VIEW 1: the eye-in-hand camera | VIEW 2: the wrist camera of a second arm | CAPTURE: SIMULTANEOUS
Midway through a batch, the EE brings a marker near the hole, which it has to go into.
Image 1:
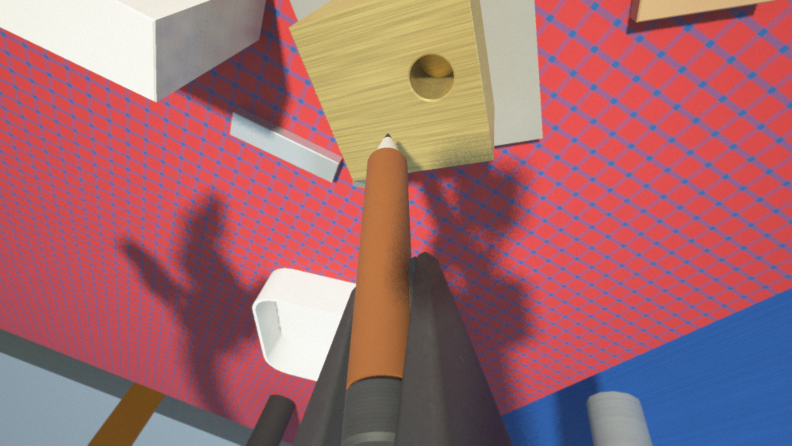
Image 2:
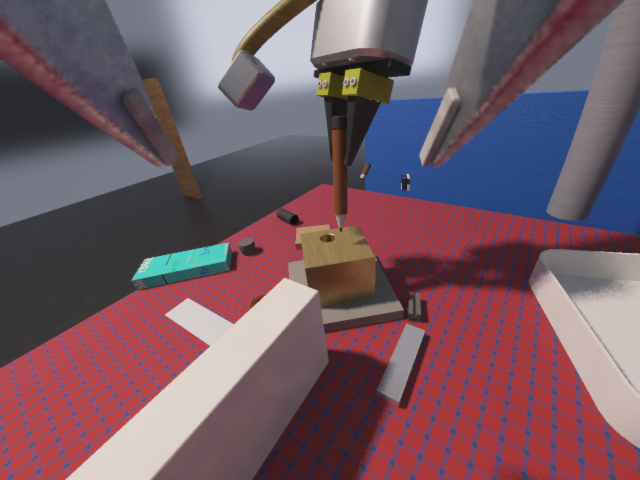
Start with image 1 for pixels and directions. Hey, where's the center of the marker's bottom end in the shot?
x=388, y=135

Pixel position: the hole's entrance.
x=431, y=78

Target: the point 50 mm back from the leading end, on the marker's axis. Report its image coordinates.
x=385, y=225

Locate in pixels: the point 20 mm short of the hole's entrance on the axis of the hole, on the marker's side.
x=423, y=100

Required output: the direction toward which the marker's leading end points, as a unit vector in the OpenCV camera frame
[0.00, -0.67, 0.74]

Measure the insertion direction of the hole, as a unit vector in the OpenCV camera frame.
[0.20, -0.64, 0.74]

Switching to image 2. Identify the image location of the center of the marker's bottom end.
x=340, y=231

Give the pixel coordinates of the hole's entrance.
x=327, y=237

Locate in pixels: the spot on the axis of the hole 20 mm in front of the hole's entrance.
x=326, y=221

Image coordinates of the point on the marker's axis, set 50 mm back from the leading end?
x=340, y=182

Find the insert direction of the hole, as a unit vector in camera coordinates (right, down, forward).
[0.10, 0.84, 0.53]

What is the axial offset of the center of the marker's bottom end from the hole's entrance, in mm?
15.5 mm

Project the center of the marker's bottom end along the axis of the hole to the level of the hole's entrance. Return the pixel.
x=341, y=244

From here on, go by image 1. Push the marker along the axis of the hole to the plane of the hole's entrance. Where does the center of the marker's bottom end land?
x=396, y=117

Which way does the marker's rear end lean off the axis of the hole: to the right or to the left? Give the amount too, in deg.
Right, 11.4°

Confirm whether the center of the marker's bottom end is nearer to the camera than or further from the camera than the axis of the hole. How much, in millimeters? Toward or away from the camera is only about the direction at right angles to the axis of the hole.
Further, 20.2 mm

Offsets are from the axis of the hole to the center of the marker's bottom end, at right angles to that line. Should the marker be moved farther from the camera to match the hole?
No

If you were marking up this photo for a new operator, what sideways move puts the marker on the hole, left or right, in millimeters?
Right, 6.9 mm

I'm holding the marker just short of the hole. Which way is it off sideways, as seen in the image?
Left.

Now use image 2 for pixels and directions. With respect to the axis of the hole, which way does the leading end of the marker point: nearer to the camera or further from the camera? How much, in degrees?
Nearer, 11.1°
